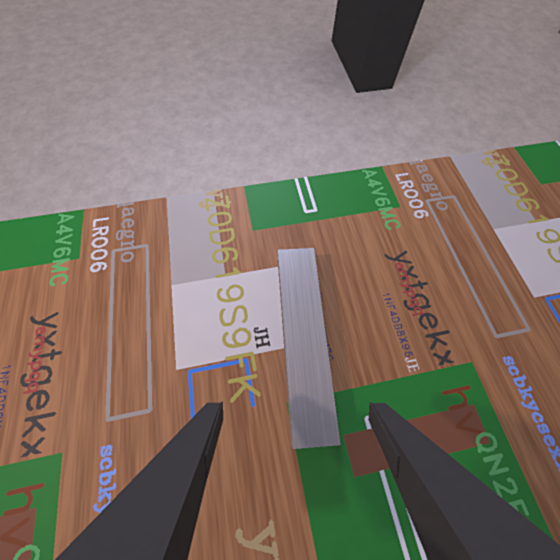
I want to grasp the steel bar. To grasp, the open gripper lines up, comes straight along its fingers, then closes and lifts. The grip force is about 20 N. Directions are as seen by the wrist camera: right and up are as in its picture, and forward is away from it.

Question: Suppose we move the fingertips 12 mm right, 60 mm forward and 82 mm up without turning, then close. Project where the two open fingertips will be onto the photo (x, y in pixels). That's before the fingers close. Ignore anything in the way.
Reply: [258, 247] and [358, 248]

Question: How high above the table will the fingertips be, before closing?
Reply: 50 mm

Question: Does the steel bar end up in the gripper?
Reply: No.

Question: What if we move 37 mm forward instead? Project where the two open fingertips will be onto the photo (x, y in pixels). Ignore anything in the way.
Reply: [235, 382] and [349, 382]

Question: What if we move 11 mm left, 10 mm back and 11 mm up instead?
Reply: [192, 396] and [349, 396]

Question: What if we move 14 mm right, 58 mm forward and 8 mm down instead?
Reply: [262, 383] and [363, 384]

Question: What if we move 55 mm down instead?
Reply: [223, 530] and [368, 530]
